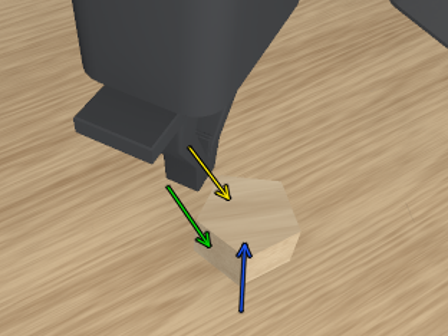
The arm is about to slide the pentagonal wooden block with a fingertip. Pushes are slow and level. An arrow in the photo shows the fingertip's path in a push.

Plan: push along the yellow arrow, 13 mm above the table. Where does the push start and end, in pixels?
From (189, 147) to (228, 198)

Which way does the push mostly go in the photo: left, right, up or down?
down

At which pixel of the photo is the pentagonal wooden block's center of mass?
(245, 227)

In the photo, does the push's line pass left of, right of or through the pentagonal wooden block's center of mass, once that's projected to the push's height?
Through it

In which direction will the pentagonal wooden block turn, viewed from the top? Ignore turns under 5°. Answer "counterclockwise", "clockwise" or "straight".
straight
